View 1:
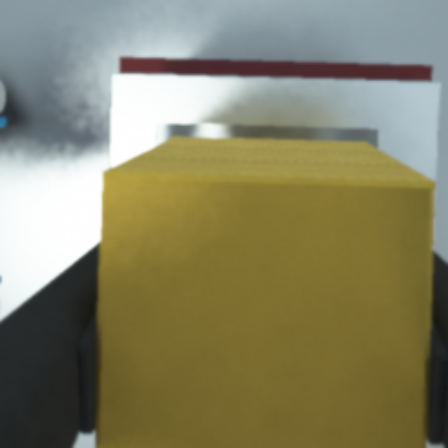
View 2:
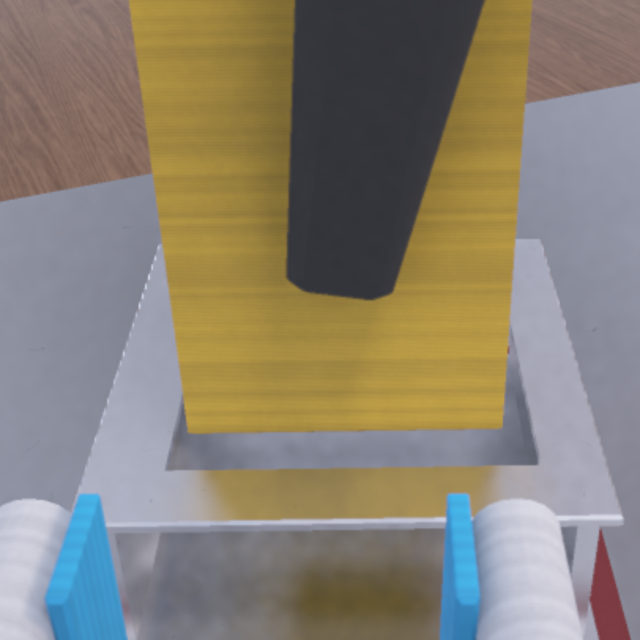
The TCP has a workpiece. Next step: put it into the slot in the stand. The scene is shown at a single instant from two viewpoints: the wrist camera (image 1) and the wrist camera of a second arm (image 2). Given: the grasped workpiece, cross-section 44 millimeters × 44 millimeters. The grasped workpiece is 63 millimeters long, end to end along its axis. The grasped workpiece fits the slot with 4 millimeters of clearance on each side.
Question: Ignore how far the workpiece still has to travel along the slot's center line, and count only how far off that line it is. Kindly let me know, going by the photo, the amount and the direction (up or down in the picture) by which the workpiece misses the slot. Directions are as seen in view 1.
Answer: Up, 1.0 mm
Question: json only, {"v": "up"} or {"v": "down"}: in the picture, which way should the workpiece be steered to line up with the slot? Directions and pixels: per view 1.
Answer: {"v": "down"}
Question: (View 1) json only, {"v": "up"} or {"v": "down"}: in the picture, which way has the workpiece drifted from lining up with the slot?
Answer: {"v": "up"}
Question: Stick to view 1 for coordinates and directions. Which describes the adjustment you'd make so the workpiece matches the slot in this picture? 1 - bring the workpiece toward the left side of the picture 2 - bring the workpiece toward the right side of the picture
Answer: 1
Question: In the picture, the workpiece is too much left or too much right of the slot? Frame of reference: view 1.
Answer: Too much right
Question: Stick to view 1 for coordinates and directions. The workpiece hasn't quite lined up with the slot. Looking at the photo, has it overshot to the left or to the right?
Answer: It has overshot to the right.
